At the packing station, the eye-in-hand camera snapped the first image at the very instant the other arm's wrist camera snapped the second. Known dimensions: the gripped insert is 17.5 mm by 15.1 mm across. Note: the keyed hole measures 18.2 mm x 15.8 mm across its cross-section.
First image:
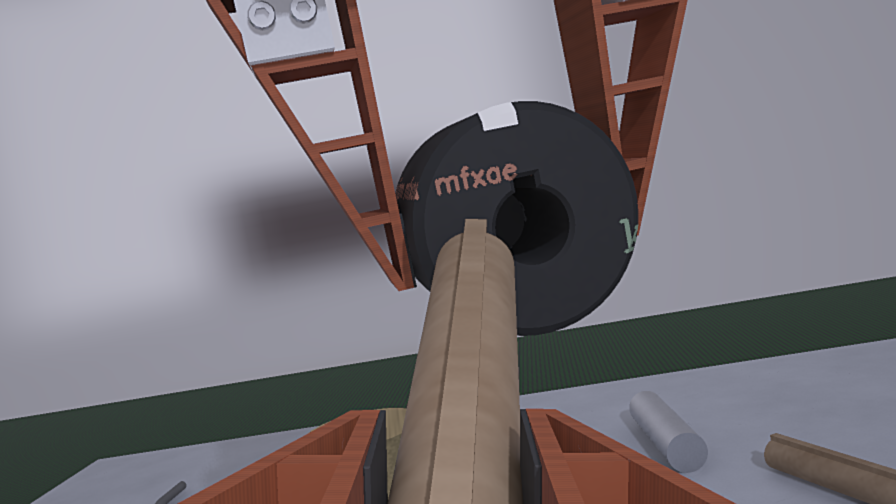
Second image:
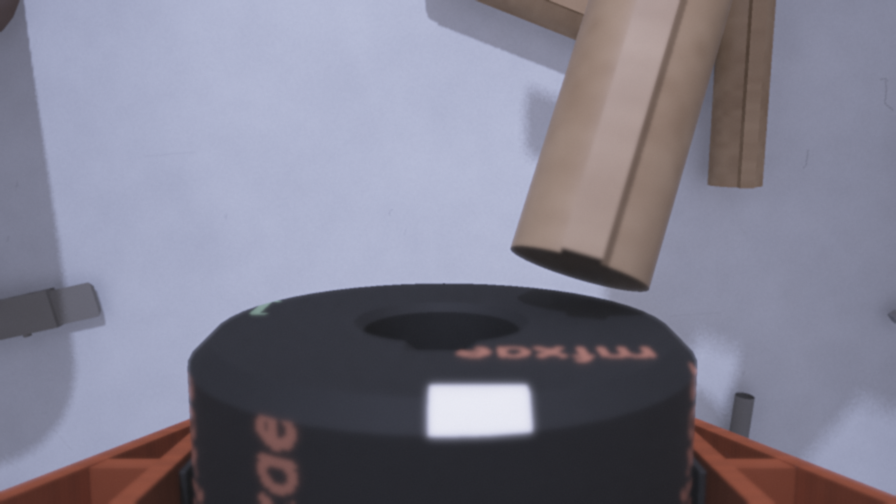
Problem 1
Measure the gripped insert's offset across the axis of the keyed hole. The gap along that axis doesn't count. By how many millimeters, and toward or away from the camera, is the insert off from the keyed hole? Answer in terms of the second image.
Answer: 6.0 mm away from the camera.

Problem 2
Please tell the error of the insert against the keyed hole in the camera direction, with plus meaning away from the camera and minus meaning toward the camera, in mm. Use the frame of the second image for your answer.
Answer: +6.0 mm

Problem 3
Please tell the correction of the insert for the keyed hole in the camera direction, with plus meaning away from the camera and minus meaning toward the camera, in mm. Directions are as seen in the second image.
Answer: -6.0 mm

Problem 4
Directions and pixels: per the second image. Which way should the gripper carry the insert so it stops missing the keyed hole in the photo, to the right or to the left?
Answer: It should carry it to the left.

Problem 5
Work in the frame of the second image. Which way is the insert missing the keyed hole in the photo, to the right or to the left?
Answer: It's missing it to the right.

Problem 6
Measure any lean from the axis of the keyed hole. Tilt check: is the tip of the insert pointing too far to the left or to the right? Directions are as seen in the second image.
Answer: left

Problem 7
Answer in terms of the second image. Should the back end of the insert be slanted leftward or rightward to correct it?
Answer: It should be slanted leftward.

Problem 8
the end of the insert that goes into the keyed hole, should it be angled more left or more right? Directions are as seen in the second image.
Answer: right

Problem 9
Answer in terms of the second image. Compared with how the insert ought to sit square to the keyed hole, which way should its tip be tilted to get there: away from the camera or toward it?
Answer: Away from the camera

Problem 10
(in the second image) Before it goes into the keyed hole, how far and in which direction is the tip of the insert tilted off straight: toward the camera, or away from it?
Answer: 17° toward the camera

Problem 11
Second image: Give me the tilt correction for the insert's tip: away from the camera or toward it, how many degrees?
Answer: Away from the camera, 17°
